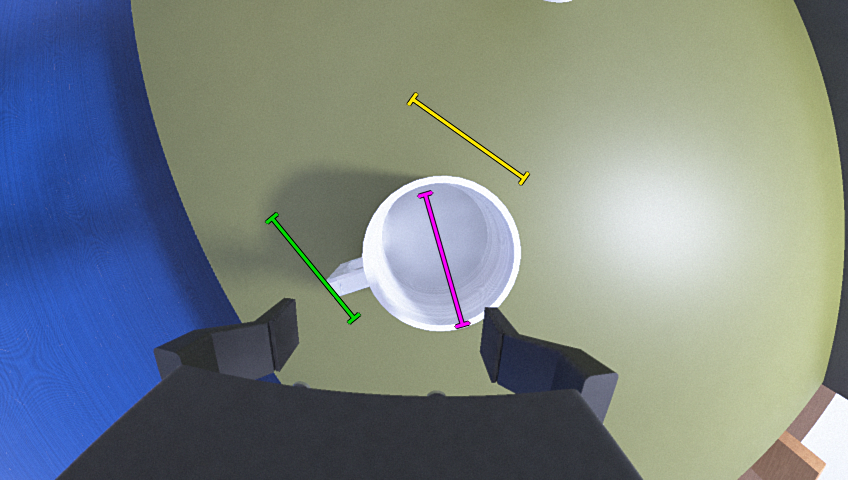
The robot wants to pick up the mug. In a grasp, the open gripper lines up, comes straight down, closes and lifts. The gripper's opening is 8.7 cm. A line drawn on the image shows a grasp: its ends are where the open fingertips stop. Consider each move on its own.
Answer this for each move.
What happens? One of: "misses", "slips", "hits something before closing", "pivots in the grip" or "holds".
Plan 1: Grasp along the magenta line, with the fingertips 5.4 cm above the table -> hits something before closing
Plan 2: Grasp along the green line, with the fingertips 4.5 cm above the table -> slips
